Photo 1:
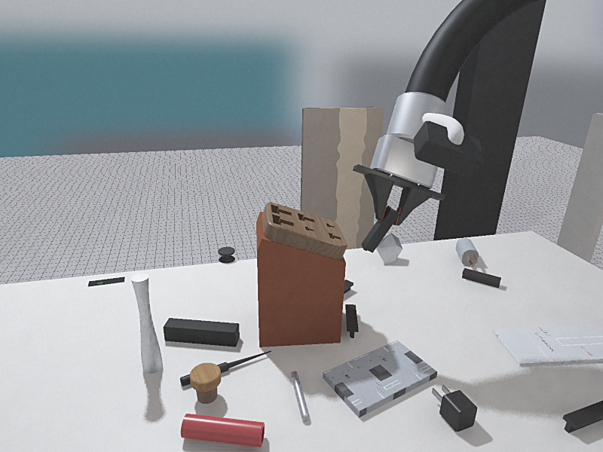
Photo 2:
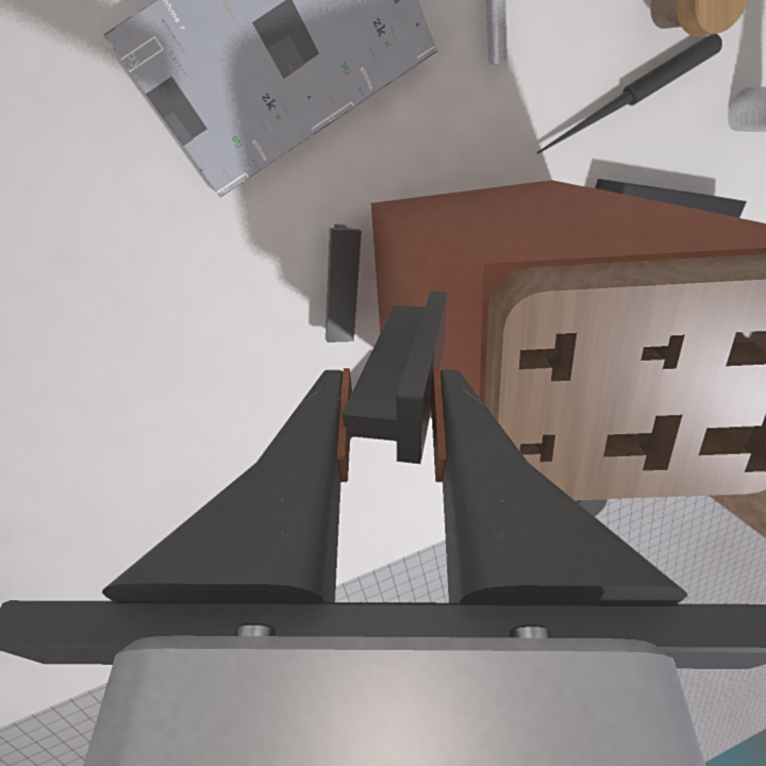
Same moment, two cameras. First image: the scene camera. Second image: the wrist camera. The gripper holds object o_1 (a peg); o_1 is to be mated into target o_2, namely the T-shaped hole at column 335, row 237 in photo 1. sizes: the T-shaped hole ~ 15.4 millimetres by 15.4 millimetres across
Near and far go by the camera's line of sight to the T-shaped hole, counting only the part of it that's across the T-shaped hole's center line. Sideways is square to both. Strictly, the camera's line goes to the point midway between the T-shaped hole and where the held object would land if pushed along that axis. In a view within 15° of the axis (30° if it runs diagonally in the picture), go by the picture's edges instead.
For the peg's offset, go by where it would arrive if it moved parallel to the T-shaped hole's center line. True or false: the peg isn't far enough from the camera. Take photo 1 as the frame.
True
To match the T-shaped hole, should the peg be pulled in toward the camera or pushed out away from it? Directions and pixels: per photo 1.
Pushed out
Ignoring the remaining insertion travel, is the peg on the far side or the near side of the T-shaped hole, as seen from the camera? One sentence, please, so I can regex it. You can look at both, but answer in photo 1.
It is on the near side.
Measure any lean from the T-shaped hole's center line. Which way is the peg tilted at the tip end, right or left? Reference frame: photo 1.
Left
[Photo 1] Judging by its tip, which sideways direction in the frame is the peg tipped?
Left
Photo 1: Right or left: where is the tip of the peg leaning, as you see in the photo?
left
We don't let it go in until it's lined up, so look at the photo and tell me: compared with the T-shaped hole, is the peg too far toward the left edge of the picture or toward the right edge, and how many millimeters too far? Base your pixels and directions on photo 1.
Toward the right edge, 39 mm
